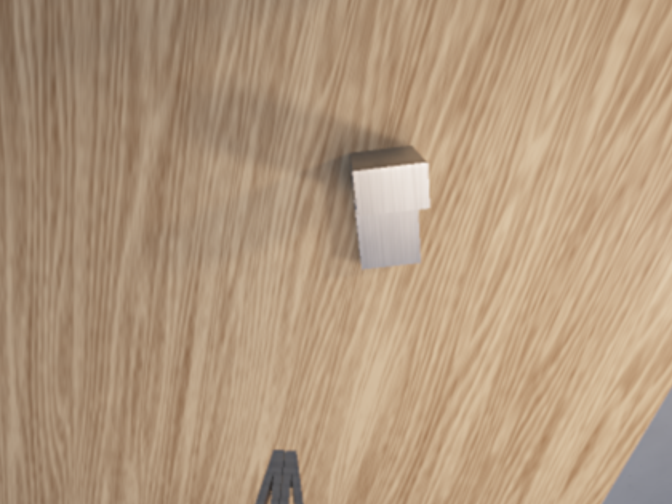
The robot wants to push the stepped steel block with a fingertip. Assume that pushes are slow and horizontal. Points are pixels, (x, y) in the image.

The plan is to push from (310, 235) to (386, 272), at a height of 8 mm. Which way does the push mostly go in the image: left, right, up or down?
right

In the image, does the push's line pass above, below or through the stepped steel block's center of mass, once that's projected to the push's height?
Below it

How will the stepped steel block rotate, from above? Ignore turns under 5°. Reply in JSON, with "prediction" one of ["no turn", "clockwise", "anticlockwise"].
{"prediction": "anticlockwise"}
